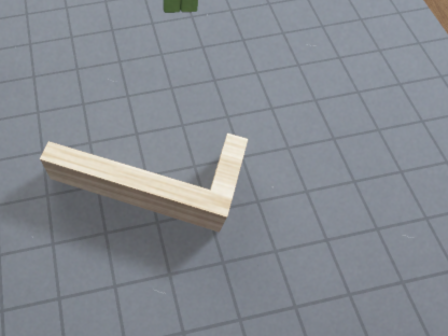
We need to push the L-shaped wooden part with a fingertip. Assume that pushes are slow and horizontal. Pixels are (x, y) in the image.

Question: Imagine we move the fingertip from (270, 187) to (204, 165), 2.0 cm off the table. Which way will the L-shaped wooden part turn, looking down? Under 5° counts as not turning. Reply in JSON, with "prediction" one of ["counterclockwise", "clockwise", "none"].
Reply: {"prediction": "counterclockwise"}

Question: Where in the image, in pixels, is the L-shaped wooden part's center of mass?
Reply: (158, 183)

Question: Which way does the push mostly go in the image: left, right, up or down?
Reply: left
